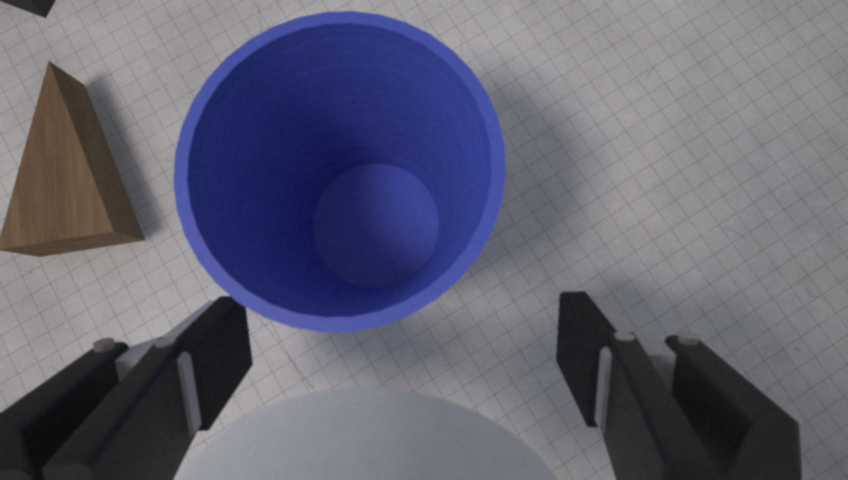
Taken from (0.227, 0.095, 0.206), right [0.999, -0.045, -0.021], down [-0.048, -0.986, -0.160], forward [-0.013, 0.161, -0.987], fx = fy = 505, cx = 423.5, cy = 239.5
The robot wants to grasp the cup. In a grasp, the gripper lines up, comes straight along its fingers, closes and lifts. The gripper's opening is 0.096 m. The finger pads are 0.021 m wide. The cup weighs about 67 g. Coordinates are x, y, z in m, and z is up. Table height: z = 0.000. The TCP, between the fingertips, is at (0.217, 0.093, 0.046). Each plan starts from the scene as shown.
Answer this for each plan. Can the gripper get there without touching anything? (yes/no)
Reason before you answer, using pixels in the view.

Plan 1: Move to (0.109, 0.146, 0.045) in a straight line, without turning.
Path of the gripper's tip: (402, 329) to (73, 182)
Height above the table: 0.046 m to 0.045 m
After 0.034 m, a finger hits the cup at (458, 249).
Answer: no

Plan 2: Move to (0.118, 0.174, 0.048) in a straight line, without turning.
Path of the gripper's tip: (402, 329) to (97, 98)
Height above the table: 0.046 m to 0.048 m
After 0.034 m, a finger hits the cup at (471, 238).
Answer: no
